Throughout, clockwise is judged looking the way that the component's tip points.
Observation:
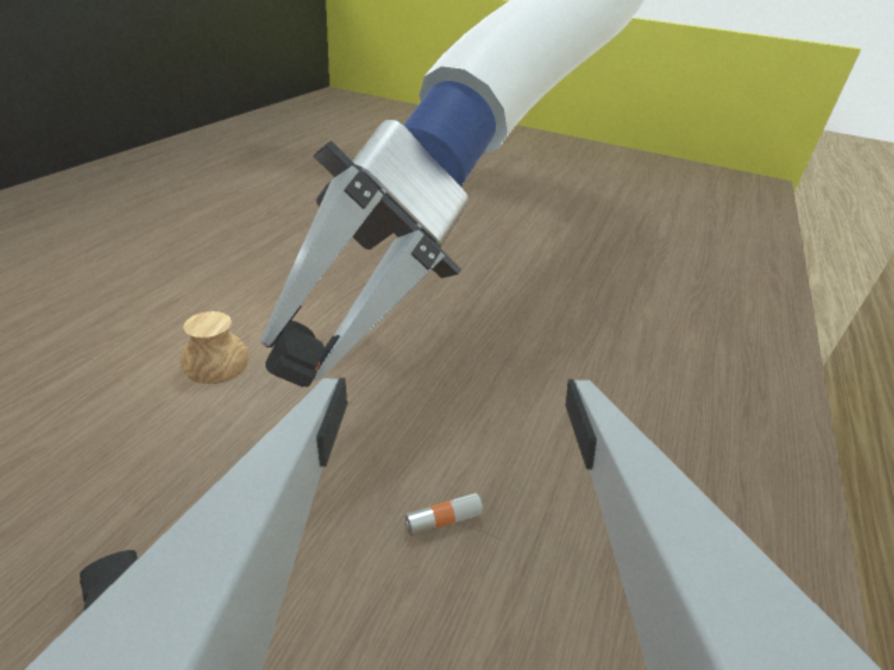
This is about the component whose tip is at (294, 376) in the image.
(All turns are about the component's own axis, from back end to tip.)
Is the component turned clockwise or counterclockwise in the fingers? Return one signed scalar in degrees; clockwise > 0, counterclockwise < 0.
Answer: 13

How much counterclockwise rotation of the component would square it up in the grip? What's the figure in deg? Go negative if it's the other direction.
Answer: 13

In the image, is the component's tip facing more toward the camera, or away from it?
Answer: toward
